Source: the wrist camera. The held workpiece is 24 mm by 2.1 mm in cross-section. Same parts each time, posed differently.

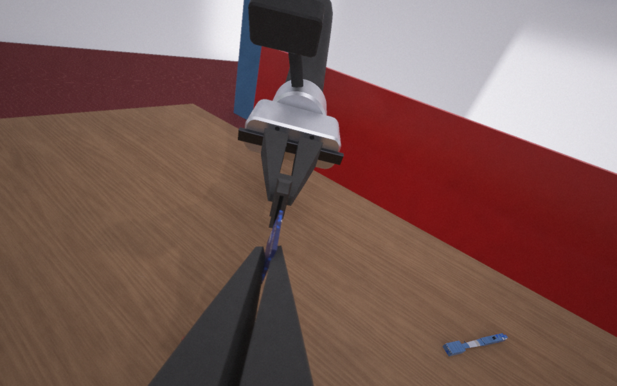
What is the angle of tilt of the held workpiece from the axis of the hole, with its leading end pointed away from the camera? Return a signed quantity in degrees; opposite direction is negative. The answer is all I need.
0
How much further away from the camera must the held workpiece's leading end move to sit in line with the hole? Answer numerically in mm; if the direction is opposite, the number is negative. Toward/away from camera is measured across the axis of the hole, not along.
2
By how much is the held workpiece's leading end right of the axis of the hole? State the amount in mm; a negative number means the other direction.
0
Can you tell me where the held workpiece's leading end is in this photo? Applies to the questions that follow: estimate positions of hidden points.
(275, 226)
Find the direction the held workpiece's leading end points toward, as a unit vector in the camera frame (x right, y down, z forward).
[0.00, -0.48, 0.88]
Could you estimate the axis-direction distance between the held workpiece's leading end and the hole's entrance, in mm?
19

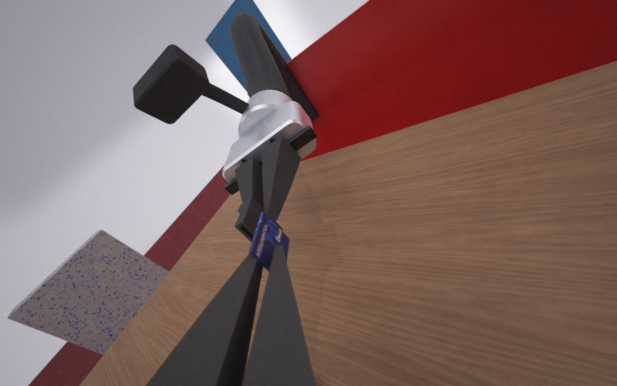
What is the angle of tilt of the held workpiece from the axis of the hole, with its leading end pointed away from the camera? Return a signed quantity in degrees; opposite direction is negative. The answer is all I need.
0
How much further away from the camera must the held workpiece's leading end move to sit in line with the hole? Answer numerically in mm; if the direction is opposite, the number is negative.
14
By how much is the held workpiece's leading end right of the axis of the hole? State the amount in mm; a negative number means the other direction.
10
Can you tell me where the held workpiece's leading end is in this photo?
(275, 226)
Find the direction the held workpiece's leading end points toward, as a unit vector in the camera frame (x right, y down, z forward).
[0.02, -0.49, 0.87]
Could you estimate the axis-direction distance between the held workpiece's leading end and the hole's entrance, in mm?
1

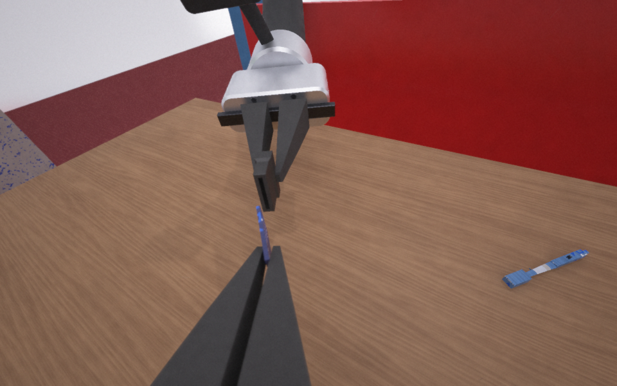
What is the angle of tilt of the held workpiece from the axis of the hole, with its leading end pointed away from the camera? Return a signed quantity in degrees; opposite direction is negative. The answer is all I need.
-5
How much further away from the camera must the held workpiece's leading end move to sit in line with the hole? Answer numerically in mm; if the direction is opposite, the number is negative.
-4
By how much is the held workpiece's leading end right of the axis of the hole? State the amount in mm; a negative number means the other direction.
2
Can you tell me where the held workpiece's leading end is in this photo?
(261, 218)
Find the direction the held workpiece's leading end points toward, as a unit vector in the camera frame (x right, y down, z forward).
[-0.26, -0.72, 0.64]
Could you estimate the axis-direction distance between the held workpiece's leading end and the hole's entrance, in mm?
17

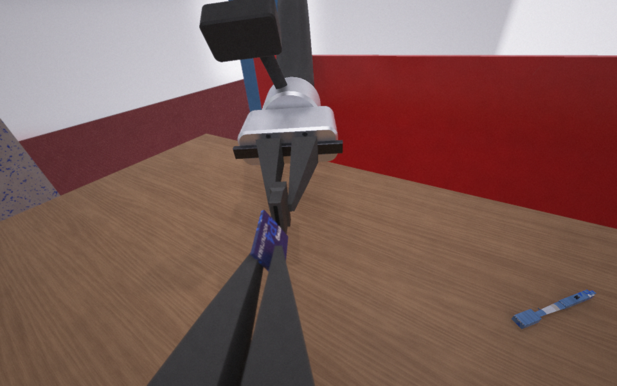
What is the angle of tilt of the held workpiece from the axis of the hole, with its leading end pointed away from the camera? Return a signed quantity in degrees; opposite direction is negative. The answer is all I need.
-4
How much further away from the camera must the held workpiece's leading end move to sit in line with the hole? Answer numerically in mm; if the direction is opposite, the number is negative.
7
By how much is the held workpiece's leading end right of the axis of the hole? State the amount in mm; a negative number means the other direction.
-1
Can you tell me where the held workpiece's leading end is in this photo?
(275, 224)
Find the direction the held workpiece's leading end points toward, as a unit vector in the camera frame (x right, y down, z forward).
[0.00, -0.56, 0.83]
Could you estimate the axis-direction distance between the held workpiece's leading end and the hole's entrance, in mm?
12

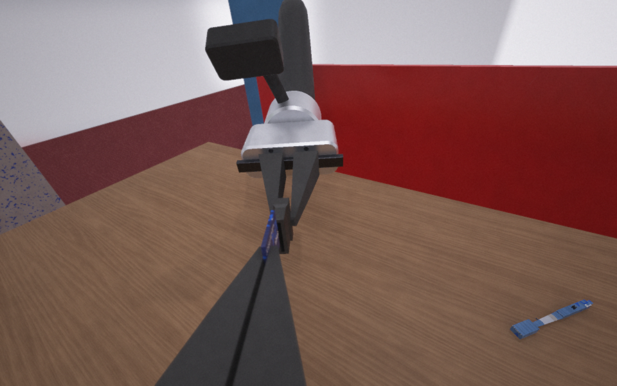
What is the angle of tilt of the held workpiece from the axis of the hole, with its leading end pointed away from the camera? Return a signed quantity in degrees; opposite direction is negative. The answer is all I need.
3
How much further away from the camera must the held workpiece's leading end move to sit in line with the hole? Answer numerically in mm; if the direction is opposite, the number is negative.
16
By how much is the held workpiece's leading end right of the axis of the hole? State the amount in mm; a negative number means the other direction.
-4
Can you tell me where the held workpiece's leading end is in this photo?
(275, 227)
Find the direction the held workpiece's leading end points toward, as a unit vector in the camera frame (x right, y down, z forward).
[0.01, -0.44, 0.90]
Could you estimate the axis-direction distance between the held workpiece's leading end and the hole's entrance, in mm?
11
